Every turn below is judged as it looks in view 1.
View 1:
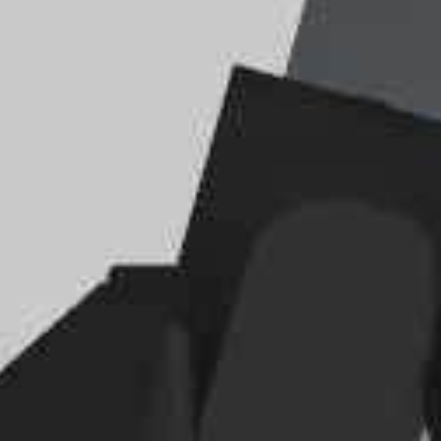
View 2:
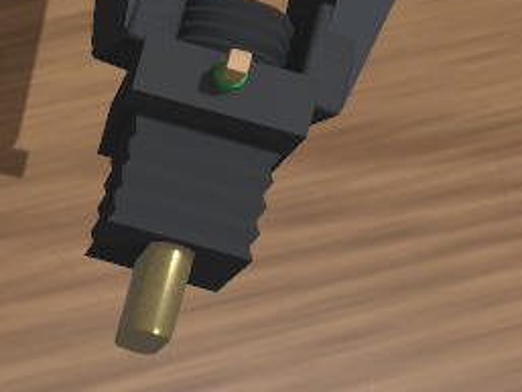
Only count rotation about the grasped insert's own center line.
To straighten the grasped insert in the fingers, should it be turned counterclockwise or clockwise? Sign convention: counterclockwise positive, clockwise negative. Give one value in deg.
16
